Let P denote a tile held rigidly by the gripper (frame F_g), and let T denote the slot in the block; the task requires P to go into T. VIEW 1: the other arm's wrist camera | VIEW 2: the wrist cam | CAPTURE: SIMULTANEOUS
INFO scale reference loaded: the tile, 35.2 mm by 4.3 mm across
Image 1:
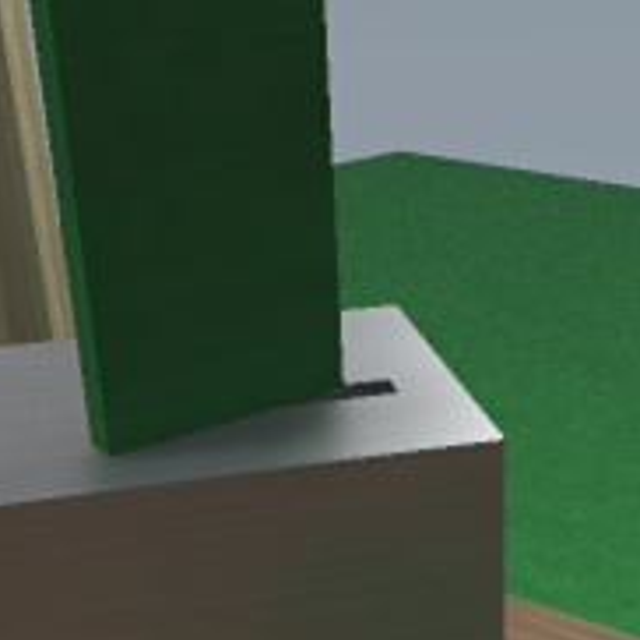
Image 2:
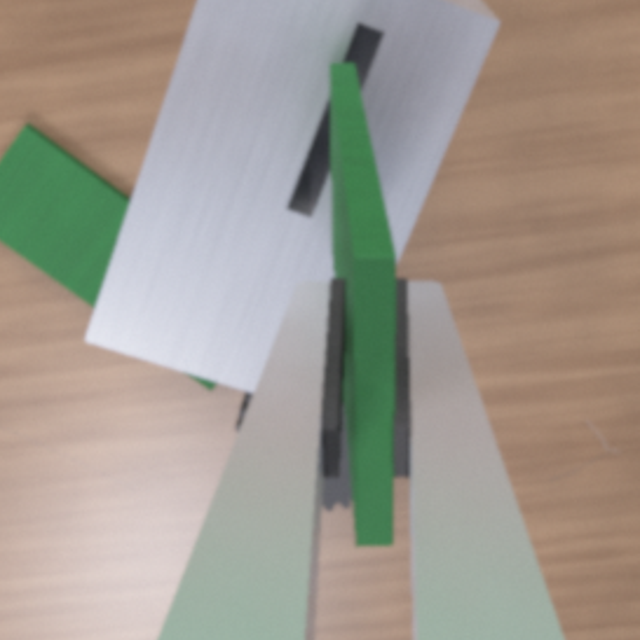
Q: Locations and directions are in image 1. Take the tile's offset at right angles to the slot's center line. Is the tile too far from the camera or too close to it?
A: Too close to the camera, by 4.9 mm.

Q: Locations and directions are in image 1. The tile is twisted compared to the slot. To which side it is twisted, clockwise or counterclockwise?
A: Counterclockwise

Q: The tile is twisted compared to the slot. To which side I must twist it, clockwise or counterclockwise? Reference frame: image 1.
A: Clockwise

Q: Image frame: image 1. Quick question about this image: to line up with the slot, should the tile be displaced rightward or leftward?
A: It should be displaced rightward.

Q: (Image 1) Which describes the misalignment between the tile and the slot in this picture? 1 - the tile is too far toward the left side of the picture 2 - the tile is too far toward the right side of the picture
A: 1
